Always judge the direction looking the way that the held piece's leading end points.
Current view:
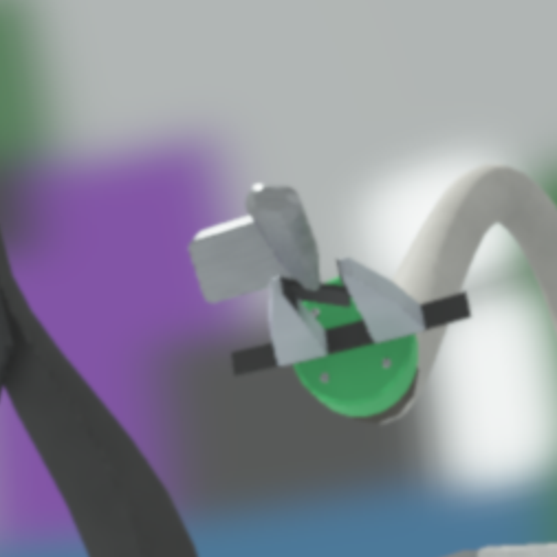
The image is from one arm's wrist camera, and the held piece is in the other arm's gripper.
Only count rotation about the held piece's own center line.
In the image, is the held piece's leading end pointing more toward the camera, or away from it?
toward
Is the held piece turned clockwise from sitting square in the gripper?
no
